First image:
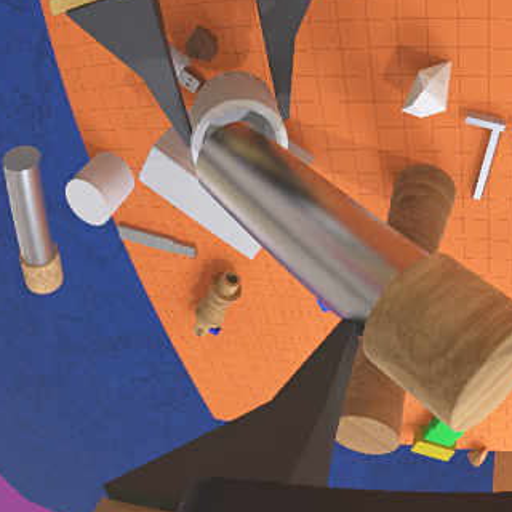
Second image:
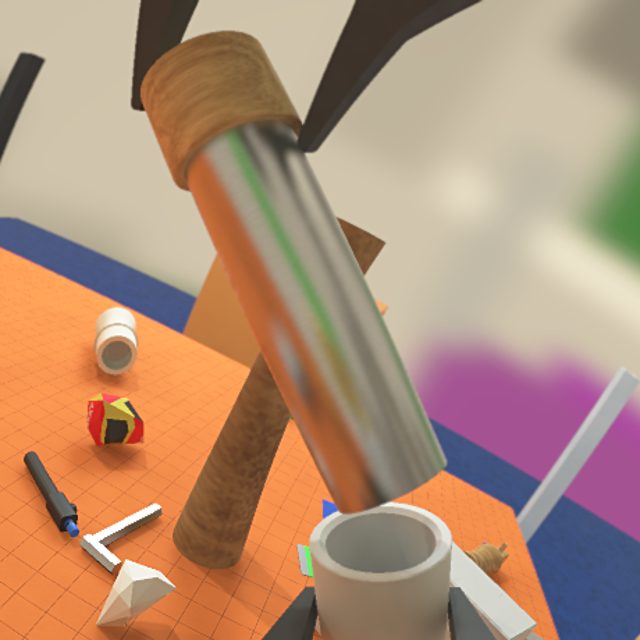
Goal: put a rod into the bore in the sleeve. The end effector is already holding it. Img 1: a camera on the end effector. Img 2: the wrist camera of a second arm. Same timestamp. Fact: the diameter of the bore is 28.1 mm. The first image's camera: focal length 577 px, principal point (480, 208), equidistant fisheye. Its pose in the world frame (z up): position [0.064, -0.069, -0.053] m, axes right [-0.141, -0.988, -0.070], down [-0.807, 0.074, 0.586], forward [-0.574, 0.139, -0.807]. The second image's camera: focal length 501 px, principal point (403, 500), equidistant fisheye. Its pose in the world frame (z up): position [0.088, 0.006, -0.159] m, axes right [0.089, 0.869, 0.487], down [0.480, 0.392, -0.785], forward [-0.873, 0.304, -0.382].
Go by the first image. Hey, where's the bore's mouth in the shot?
(239, 146)

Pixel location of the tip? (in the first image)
(231, 159)

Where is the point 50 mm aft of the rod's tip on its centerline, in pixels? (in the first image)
(319, 234)

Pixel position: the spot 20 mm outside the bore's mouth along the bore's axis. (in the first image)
(243, 169)

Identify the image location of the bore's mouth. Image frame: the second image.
(380, 536)

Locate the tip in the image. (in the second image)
(391, 484)

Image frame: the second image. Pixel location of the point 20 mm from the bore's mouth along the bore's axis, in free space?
(378, 463)

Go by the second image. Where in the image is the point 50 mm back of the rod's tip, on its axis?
(299, 285)

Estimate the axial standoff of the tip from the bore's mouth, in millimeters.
16.2 mm

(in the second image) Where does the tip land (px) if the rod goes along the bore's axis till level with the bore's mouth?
(392, 543)

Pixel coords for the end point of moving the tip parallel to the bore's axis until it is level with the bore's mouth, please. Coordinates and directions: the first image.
(229, 141)

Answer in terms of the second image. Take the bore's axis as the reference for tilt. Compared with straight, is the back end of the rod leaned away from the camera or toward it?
Away from the camera

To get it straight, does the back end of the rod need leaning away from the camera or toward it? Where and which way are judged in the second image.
Toward the camera

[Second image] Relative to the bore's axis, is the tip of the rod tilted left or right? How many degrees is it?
Right, 23°

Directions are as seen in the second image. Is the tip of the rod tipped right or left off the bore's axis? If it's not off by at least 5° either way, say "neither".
Right

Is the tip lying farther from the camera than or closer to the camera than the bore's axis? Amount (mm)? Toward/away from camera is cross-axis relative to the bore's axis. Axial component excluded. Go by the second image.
Closer, 3.4 mm

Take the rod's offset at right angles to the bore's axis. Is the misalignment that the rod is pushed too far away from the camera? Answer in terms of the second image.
No

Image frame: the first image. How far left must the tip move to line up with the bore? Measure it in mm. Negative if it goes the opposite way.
-3.5

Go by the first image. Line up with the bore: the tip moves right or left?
Right
